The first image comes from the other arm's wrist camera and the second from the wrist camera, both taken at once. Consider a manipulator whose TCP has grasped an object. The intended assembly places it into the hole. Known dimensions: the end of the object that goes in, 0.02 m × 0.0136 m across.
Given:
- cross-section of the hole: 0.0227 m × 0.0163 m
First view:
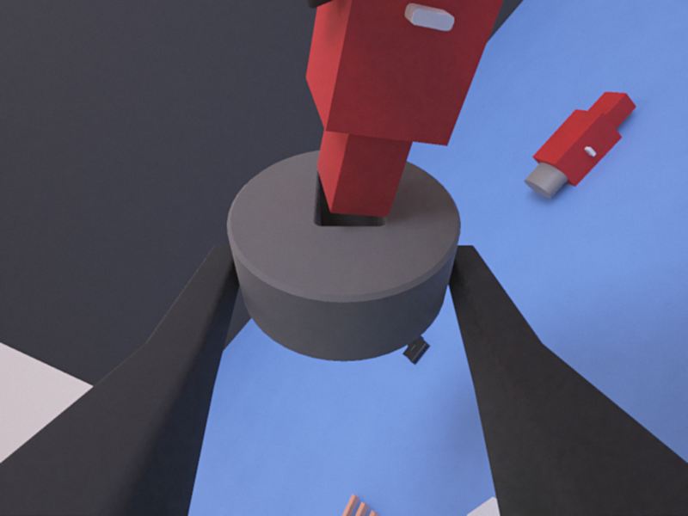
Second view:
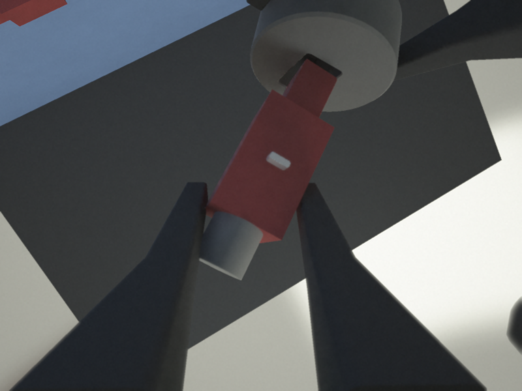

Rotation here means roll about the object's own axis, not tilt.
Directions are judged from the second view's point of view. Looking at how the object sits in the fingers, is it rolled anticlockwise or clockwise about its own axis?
Clockwise
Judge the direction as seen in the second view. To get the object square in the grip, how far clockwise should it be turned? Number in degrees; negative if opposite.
-15
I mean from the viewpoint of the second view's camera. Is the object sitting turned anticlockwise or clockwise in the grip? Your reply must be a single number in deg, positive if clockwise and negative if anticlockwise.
15
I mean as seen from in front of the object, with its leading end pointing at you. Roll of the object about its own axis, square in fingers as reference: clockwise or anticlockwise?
Anticlockwise
